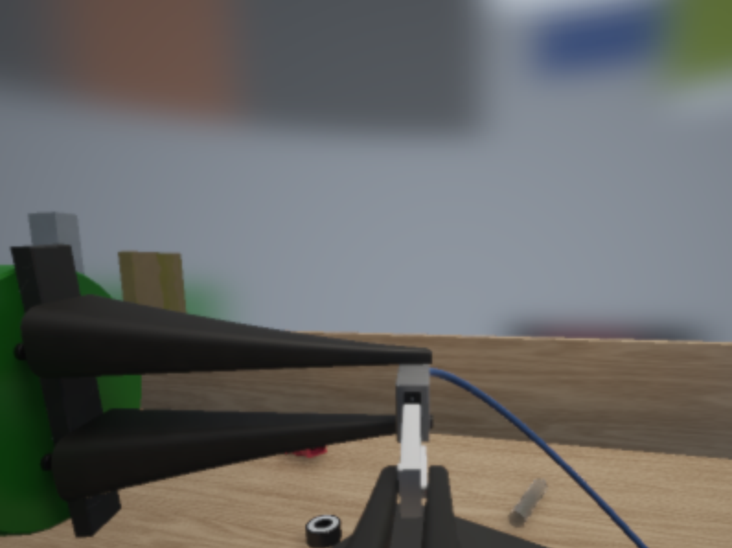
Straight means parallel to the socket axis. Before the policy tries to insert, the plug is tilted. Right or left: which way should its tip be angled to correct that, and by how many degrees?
Right, 2 degrees
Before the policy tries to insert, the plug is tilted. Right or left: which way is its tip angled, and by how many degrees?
Left, 2 degrees
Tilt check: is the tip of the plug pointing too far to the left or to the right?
left
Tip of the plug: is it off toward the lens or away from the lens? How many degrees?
Toward the lens, 11°
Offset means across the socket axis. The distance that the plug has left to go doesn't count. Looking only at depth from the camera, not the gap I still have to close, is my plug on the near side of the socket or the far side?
It's on the far side.
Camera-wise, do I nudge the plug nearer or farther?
nearer
